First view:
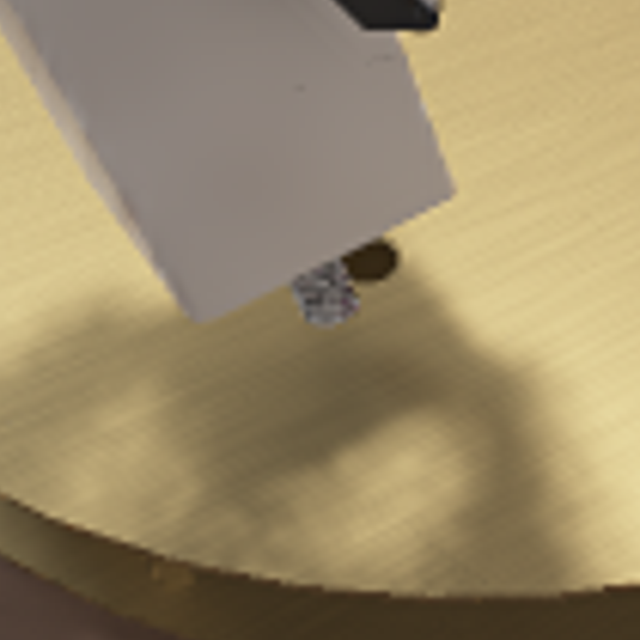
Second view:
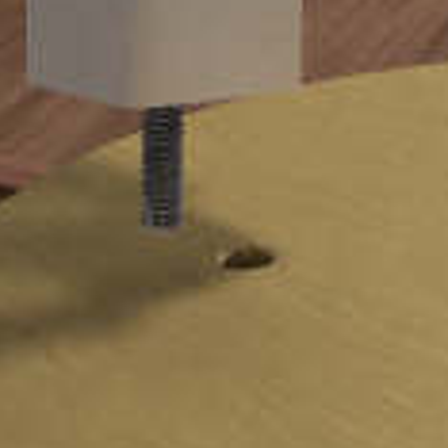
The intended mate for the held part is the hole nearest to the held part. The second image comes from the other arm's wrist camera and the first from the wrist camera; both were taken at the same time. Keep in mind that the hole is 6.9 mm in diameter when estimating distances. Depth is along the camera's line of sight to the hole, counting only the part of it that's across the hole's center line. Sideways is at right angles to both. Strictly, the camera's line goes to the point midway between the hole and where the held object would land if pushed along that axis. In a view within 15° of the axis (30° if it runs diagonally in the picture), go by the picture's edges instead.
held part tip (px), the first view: (331, 308)
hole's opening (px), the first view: (366, 257)
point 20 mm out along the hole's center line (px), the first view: (341, 137)
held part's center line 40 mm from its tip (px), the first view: (191, 14)
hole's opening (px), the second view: (247, 257)
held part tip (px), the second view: (162, 227)
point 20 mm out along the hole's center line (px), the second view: (239, 117)
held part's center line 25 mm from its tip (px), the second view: (162, 43)
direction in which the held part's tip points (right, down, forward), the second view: [0.00, 0.99, 0.12]
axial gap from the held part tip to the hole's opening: 4.3 mm
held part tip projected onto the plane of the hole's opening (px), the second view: (164, 257)
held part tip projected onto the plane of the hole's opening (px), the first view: (337, 332)
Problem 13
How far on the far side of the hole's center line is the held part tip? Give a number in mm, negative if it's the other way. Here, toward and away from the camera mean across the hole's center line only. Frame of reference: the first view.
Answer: -10.2
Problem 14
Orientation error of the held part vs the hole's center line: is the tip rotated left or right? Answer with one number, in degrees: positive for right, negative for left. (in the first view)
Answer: +8
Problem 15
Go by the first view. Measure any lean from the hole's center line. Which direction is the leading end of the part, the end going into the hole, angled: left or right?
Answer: right
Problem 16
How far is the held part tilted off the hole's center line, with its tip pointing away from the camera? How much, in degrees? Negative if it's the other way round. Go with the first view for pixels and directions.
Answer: -6
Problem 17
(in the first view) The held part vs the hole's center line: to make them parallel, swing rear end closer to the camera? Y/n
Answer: yes
